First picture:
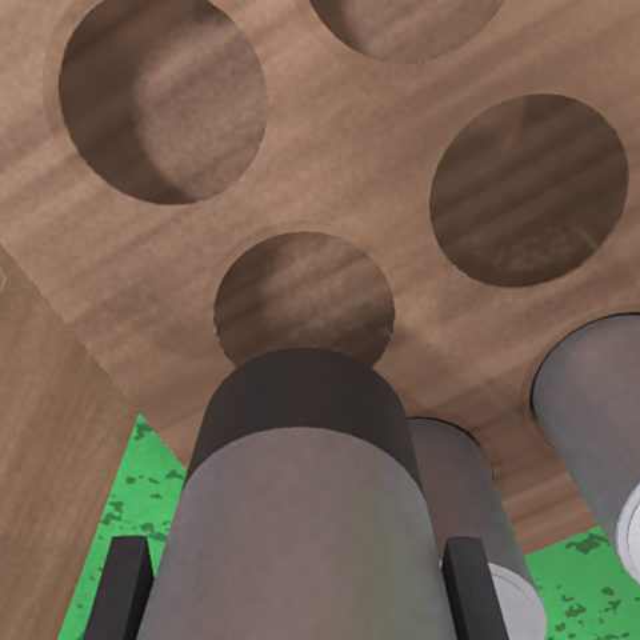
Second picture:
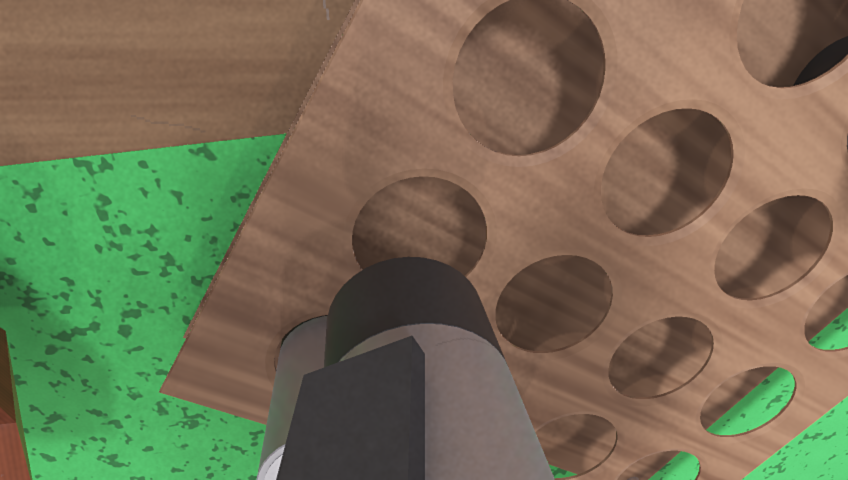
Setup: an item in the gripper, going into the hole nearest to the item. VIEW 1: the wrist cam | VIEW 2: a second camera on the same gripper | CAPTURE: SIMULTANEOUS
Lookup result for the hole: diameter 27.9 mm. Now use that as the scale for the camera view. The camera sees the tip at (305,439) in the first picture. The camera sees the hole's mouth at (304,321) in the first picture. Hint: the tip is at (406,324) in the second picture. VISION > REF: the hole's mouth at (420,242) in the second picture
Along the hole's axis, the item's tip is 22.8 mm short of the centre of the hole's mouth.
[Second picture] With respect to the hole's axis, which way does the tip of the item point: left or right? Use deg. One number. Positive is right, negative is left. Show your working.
Tip at (406,324)
20 mm back along its center line: (421,414)
If it were straight, that would be at (420,418)
The difference has a component of 1.7 px right
At about 7.6 px/mm, that's 1.7 / 7.6 = 0.2 mm
Its tail end leans asin(0.2 / 20) = 1° that way, so its tip points left
So: -1
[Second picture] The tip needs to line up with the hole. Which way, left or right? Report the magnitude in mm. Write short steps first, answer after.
Tip at (406,324), hole at (420,242)
Gap along the axis ≈ 22.8 mm
Pushed straight in, it lands at (395,254)
Its miss has a component of 27.2 px left
Scale that way ≈ 4.9 px/mm
Offset = 27.2 / 4.9 = 5.6 mm
So: right, 5.6 mm
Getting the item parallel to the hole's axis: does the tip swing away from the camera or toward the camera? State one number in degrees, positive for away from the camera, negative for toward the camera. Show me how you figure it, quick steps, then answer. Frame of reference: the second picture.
If it were straight, the item would be seen about 39° from end-on
It's seen about 37° from end-on
Its tail end leans 39 - 37 = 2° toward the camera, so its tip points away from the camera
So: -2
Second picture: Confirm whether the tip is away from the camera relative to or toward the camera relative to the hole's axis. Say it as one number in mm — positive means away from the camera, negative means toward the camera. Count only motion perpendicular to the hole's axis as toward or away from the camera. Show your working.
The second picture: tip at (406,324), hole at (420,242)
The first picture: tip at (305,439), hole at (304,321)
Let g be the gap along the axis, d the offset away from the second picture's camera, and s the offset to the right in the second picture
s ≈ -5.6 mm
In the second picture it looks 12.7 mm out along the axis: 0.5 g + 0.87 d + 0.05 s = 12.7
In the first picture it looks -0.1 mm across the axis (right is positive): 0.95 d + 0.33 s = -0.1
Solving: g = 22.8 mm, d = 1.8 mm
So: +1.8
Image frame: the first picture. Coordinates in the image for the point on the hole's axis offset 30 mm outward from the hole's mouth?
(306,432)
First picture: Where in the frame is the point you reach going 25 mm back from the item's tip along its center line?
(299,590)
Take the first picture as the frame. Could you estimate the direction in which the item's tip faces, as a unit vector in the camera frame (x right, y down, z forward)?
[0.03, -0.41, 0.91]
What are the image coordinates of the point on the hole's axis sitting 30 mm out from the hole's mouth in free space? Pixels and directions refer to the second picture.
(444,337)
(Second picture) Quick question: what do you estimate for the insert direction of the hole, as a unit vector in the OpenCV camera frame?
[-0.12, -0.50, 0.86]
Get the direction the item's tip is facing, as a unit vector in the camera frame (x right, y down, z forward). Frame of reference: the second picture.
[-0.13, -0.46, 0.88]
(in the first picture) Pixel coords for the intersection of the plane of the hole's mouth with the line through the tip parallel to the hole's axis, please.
(304,355)
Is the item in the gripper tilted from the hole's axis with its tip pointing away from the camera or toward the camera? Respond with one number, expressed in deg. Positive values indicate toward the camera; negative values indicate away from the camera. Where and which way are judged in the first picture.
-1
